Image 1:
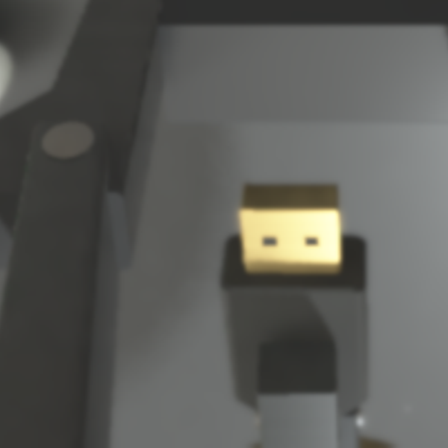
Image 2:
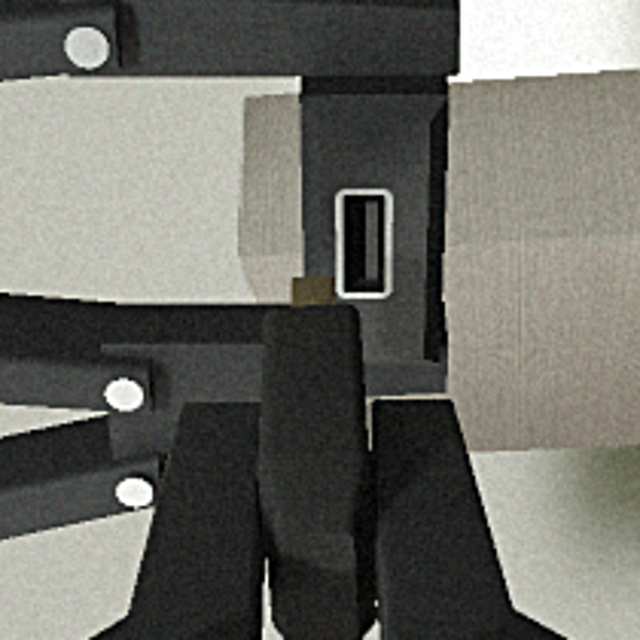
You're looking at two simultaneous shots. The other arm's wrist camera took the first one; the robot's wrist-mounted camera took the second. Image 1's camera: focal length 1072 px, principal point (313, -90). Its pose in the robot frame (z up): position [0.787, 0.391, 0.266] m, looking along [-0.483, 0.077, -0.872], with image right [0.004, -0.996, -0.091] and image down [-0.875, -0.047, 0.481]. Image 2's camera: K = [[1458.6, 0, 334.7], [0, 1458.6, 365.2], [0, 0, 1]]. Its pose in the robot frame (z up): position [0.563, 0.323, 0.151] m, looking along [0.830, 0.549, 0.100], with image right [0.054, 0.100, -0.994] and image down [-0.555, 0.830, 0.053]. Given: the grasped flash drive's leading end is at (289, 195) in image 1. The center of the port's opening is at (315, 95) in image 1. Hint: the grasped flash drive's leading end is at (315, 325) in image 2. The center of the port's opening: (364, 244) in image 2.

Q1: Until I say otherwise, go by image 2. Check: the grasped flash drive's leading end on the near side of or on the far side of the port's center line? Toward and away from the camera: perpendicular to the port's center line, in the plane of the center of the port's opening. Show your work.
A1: Image 2: tip at (315, 325), port at (364, 244)
Image 1: tip at (289, 195), port at (315, 95)
Let g be the gap along the axis, d the offset away from image 2's camera, and s the offset to the right in image 2
s ≈ -5.1 mm
In image 2 it looks 8.3 mm out along the axis: 0.48 g + 0.88 d + 0.03 s = 8.3
In image 1 it looks 12.2 mm out along the axis: 0.75 g + 0.01 d - 0.66 s = 12.2
Solving: g = 11.7 mm, d = 3.2 mm
Answer: Far side
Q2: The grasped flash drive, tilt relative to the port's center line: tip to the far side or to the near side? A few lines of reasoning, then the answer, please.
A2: If it were straight, the grasped flash drive would be seen about 32° from end-on
It's seen about 30° from end-on
Its tail end leans 32 - 30 = 2° to the near side, so its tip points to the far side
Answer: Far side
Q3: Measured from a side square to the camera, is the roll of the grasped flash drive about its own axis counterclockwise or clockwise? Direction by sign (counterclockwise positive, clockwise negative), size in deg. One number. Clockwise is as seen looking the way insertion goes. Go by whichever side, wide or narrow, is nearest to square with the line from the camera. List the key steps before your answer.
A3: Across its tip, its midline runs from (294, 326) to (337, 324)
Square to the camera, that would run from (294, 326) to (337, 325)
So it's rolled about 2° counterclockwise
Answer: 2
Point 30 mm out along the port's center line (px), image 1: (315, 262)
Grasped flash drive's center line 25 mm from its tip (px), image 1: (298, 322)
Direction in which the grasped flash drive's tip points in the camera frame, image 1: [-0.03, -0.84, -0.55]
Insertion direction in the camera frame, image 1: [0.00, -0.85, -0.52]
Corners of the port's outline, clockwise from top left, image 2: (342, 194), (386, 194), (385, 292), (342, 292)
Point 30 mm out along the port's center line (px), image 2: (366, 400)
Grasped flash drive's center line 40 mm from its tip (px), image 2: (320, 571)
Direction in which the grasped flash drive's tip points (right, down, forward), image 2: [-0.02, -0.52, 0.85]
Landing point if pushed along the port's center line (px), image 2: (318, 269)
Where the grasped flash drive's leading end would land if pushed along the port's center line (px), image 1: (288, 124)
